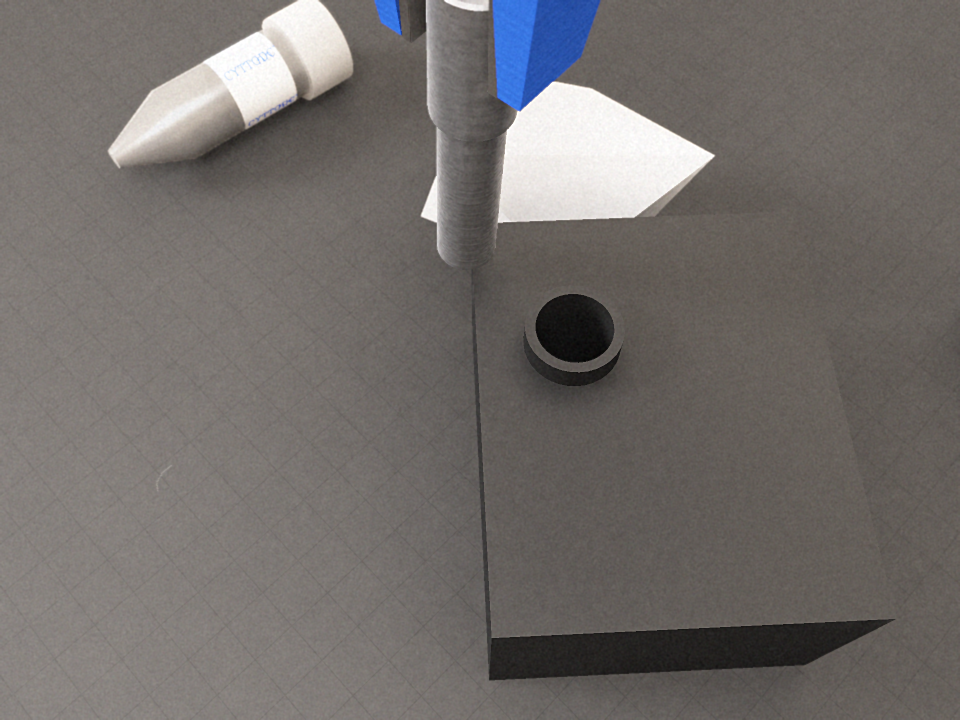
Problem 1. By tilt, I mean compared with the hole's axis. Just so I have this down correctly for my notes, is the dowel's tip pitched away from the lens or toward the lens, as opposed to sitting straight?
Away
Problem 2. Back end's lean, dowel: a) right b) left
a
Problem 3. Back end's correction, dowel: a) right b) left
b
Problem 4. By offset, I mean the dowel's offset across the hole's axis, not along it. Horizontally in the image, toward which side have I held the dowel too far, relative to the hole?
The left.
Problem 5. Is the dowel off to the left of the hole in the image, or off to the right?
It's off to the left.
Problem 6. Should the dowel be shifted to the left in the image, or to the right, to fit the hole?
It should be shifted to the right.
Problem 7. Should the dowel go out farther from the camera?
No
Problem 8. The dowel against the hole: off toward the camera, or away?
away
